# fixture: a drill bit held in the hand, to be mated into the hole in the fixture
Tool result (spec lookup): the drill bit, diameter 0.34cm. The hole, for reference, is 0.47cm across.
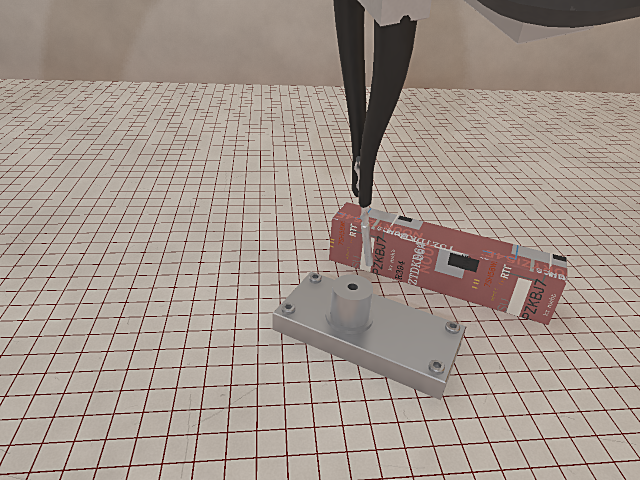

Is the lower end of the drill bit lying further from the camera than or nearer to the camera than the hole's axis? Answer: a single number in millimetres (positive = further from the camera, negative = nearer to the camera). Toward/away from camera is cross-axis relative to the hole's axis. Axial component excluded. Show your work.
Leading end at (369, 263), hole at (352, 286)
Gap along the axis ≈ 12.2 mm
Pushed straight in, it lands at (366, 285)
Its miss has a component of 2.9 px further from the camera
Scale that way ≈ 1.38 px/mm
Offset = 2.9 / 1.38 = 2.1 mm
Final answer: 2.1
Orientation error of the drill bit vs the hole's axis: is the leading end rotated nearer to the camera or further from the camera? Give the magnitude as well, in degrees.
20° further
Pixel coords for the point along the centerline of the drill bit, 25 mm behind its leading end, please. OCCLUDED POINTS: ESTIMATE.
(365, 227)
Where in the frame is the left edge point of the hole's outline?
(347, 286)
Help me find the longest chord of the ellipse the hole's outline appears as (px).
11
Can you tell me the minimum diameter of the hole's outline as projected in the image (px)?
7
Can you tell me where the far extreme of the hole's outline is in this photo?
(353, 283)
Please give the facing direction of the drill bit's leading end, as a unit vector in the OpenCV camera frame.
[0.14, 0.61, 0.78]
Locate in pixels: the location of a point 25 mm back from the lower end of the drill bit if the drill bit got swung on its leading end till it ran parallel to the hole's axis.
(375, 214)
